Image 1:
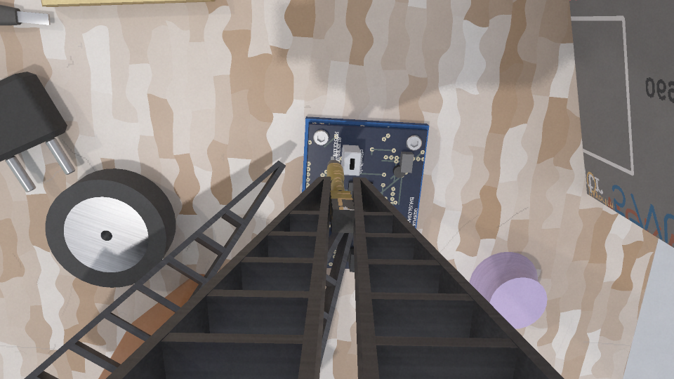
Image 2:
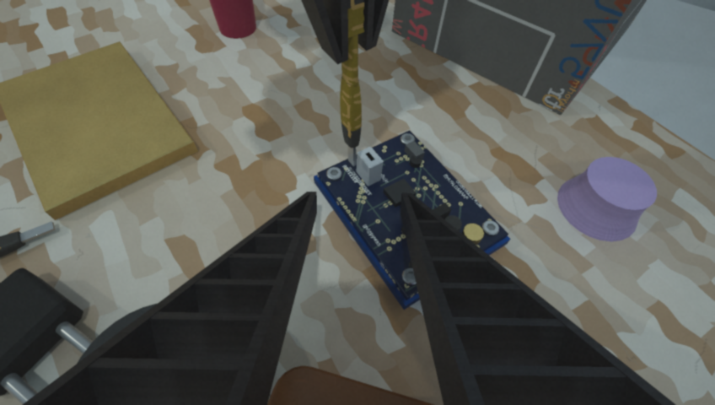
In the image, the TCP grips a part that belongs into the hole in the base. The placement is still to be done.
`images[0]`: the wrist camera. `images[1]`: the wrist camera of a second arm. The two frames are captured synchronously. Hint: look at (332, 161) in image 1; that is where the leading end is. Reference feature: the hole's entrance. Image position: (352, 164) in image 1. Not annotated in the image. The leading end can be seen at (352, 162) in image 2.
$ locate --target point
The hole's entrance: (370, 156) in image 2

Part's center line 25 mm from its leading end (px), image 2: (350, 115)
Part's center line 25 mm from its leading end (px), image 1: (334, 176)

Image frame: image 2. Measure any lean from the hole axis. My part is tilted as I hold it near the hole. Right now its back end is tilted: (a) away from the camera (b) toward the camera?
a
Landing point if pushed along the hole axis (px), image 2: (352, 163)

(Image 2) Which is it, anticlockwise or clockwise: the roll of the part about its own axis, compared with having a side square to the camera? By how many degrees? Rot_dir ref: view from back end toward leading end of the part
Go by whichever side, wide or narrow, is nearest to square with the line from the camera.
Hard to tell from this view: probably between 24 degrees anticlockwise and 55 degrees anticlockwise. A closer look or another angle would help.

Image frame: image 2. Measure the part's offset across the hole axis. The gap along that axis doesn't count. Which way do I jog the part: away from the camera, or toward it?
away

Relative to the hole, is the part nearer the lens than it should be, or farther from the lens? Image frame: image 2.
Nearer

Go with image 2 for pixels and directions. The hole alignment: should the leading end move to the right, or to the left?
Right
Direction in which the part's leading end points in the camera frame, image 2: [0.01, 0.60, 0.80]
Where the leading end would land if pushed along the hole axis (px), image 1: (332, 161)
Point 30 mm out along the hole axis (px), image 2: (375, 100)
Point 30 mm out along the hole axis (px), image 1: (359, 187)
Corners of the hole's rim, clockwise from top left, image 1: (350, 158), (354, 158), (354, 169), (349, 169)
